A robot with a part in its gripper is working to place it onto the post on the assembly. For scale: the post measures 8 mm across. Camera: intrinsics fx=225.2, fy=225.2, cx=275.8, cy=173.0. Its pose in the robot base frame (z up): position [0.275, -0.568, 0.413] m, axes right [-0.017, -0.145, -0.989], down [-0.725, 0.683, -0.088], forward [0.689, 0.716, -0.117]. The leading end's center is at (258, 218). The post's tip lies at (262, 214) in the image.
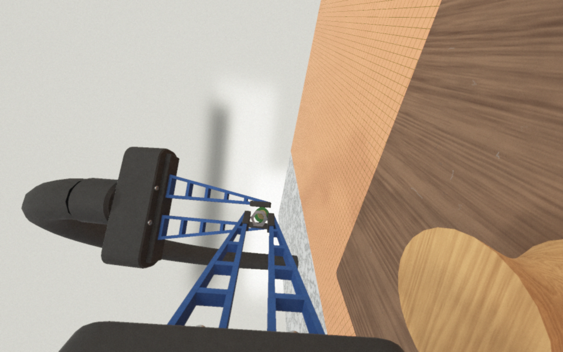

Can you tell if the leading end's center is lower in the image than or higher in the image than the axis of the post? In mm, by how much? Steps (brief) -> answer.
Leading end at (258, 218), post at (262, 214)
Gap along the axis ≈ 0.5 mm
Pushed straight on, it lands at (258, 218)
Its miss has a component of 3.7 px toward the bottom of the picture
Scale that way ≈ 1.15 px/mm
Offset = 3.7 / 1.15 = 3.2 mm
Answer: lower, 3.2 mm
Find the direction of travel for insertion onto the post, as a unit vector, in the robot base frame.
[0.54, 0.84, -0.06]
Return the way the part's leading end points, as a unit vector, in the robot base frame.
[0.54, 0.84, -0.01]
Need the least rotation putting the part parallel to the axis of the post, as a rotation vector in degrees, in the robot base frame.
[-2, 2, 0]
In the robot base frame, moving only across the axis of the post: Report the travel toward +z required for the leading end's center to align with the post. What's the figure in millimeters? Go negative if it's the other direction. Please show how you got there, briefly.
Move to the right ≈ 3.0 mm, along [0.02, -0.08, -1.00]
Move toward the bottom of the picture ≈ -3.2 mm, along [-0.84, 0.53, -0.06]
z: 3.0 × -1.0 + -3.2 × -0.06 = -2.8 mm
Answer: -2.8
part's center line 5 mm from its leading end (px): (258, 218)
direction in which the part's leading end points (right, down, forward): [-0.13, 0.19, 0.97]
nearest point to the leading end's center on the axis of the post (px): (262, 214)
